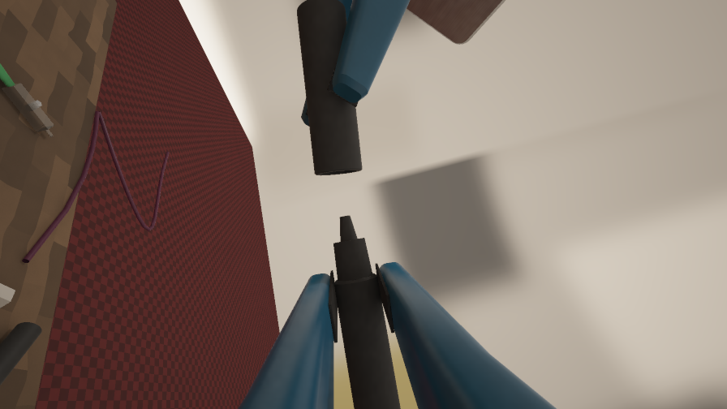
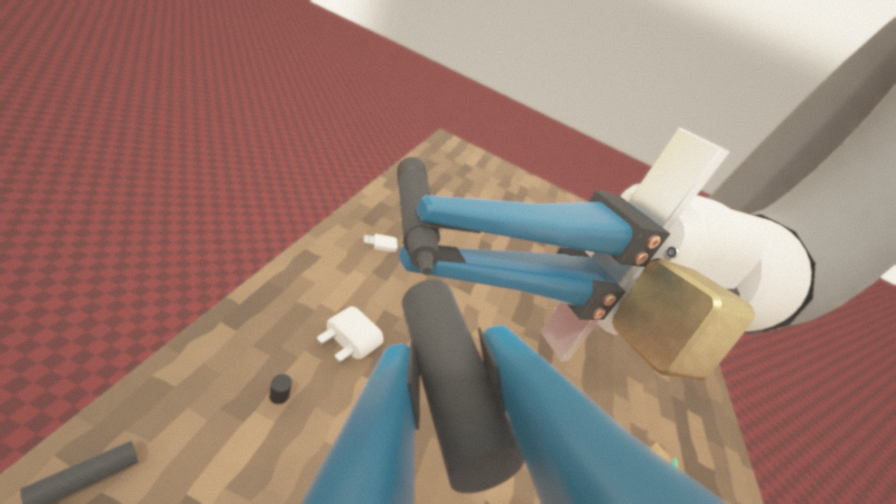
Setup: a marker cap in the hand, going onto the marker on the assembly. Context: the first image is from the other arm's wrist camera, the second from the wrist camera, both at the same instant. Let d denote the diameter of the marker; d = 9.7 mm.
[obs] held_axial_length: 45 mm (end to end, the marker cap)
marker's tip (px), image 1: [344, 216]
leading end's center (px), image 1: [338, 172]
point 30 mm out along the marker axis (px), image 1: [327, 113]
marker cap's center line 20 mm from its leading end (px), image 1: [331, 102]
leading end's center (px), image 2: [427, 299]
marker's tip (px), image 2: [427, 271]
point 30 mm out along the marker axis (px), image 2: [439, 353]
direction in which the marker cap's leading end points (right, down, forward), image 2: [-0.27, -0.55, 0.79]
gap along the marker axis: 12.7 mm
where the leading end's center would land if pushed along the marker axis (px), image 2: [422, 269]
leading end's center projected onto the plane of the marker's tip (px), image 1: [346, 216]
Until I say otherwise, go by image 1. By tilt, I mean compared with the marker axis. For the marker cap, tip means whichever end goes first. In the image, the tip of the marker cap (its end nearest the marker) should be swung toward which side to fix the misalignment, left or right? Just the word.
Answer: right
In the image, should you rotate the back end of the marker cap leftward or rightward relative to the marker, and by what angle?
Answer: Leftward, 3°
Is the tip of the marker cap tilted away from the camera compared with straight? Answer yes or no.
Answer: yes
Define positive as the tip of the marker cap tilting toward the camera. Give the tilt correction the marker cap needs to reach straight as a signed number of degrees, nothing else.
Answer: 7
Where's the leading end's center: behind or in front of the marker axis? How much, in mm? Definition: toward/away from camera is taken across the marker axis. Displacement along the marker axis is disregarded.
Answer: behind, 1.4 mm
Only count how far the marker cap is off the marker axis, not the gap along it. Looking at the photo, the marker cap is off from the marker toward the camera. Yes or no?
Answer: No
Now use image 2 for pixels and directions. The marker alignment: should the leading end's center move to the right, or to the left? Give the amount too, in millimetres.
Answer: right, 1.1 mm
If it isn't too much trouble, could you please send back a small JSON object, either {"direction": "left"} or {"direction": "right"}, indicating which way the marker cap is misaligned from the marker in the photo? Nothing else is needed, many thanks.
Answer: {"direction": "left"}
